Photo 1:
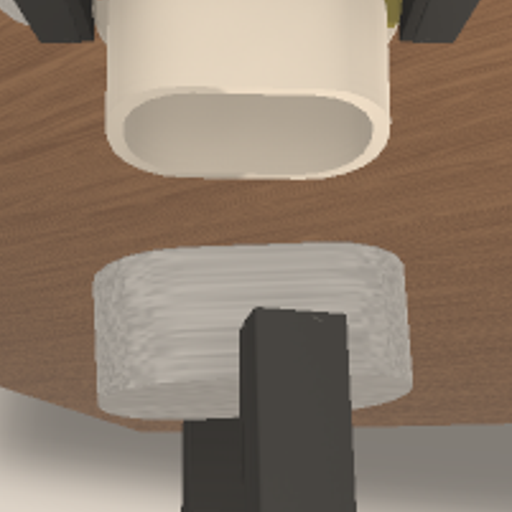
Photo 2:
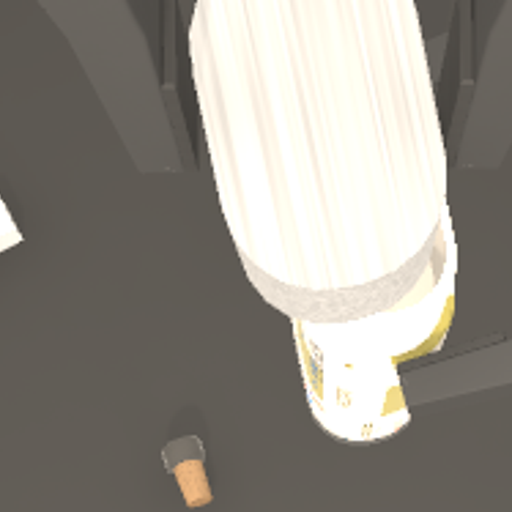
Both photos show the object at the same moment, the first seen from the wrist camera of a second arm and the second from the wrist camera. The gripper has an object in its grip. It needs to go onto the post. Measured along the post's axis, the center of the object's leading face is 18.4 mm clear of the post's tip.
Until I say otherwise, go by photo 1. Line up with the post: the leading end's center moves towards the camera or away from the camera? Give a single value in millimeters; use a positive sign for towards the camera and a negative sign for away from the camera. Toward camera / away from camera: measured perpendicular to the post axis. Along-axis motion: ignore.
9
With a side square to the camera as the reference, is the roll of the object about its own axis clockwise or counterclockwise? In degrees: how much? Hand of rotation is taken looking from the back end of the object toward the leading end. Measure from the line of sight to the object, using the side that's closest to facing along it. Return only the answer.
clockwise, 4 degrees
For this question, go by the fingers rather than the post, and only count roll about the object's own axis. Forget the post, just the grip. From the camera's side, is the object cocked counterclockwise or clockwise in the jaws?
counterclockwise
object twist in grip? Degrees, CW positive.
-11°
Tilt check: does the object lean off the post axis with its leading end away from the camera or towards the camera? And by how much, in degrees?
towards, 3 degrees
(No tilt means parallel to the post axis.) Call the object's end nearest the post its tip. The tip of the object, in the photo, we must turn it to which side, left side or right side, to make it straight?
right
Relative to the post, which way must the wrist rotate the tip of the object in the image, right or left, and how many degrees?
Right, 3 degrees
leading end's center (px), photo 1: (248, 280)
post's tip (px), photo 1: (248, 137)
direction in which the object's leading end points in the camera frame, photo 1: [-0.06, -0.99, 0.11]
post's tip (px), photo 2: (372, 208)
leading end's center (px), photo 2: (323, 168)
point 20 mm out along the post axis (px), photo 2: (379, 149)
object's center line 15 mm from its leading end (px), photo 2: (319, 122)
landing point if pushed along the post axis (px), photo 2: (323, 220)
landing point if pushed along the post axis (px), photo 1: (247, 166)
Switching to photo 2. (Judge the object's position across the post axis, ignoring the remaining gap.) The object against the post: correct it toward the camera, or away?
away
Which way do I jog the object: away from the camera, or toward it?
away
